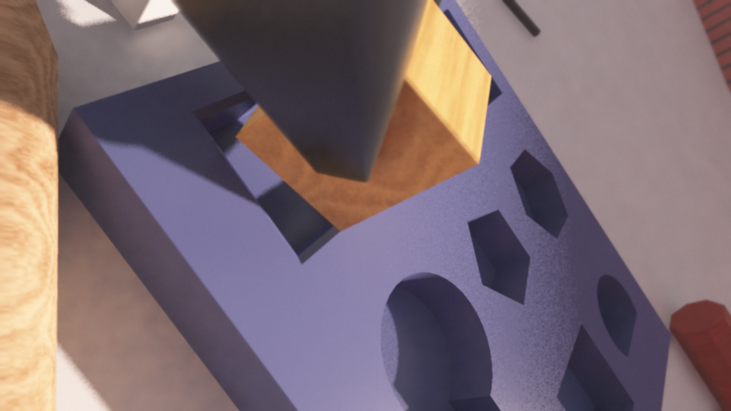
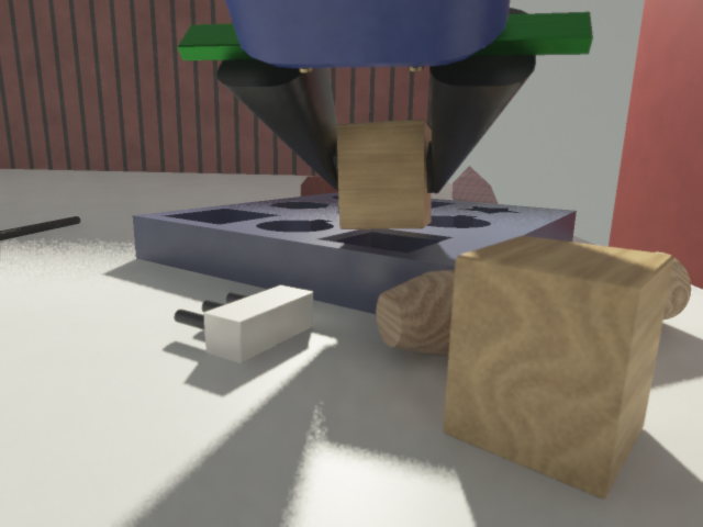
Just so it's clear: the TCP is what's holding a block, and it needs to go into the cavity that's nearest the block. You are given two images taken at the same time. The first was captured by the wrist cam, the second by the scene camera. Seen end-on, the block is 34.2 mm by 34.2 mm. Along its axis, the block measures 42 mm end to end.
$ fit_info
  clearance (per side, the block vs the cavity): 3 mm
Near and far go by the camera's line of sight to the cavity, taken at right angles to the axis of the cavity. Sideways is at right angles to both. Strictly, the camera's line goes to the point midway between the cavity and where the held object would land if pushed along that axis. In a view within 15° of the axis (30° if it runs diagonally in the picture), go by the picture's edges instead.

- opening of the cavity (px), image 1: x=304, y=154
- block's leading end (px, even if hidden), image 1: x=312, y=144
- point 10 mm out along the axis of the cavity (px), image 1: x=326, y=137
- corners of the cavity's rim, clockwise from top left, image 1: x=203, y=116, x=306, y=73, x=383, y=185, x=301, y=253
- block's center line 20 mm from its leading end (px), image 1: x=367, y=107
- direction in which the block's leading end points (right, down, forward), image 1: [-0.71, 0.36, 0.61]
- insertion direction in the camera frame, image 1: [-0.64, 0.36, 0.68]
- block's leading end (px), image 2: x=388, y=226
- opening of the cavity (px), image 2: x=386, y=238
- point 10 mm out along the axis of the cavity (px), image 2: x=387, y=215
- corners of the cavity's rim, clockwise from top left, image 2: x=322, y=239, x=371, y=227, x=447, y=237, x=405, y=251
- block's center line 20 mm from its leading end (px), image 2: x=387, y=179
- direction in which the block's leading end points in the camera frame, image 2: [0.03, 0.99, 0.16]
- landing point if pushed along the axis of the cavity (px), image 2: x=387, y=238
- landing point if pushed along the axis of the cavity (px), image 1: x=300, y=153
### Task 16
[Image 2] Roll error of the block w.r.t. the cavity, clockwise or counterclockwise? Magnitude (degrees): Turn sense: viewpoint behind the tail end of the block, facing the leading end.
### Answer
21° counterclockwise
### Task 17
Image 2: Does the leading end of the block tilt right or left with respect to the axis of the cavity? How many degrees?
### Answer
3° right
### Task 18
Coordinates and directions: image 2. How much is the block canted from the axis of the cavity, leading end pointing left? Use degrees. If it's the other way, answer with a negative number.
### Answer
-3
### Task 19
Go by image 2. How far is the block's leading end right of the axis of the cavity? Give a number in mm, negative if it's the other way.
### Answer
0.4
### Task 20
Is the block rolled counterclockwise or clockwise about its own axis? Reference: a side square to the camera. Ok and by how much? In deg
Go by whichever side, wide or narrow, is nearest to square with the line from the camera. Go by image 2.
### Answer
9° clockwise
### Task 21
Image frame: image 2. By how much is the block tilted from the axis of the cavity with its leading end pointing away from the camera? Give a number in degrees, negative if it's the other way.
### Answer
-5
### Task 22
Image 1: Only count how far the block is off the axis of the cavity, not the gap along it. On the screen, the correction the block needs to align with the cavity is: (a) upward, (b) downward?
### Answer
(b) downward
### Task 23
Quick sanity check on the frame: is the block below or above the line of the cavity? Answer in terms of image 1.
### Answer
Above
